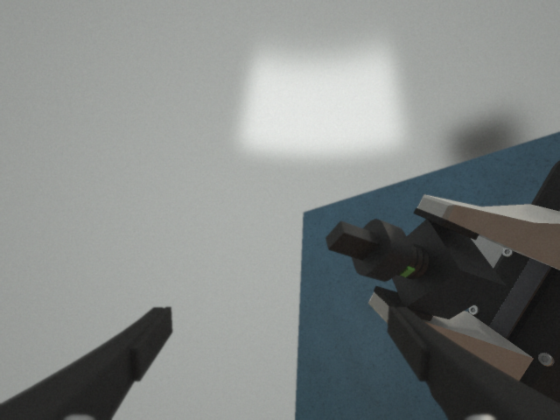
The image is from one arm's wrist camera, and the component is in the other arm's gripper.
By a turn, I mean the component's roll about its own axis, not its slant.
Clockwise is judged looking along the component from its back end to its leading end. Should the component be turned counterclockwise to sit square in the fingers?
no
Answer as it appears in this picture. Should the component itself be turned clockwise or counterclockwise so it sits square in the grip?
counterclockwise
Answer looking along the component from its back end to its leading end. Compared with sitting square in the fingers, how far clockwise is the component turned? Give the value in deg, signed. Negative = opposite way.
-27
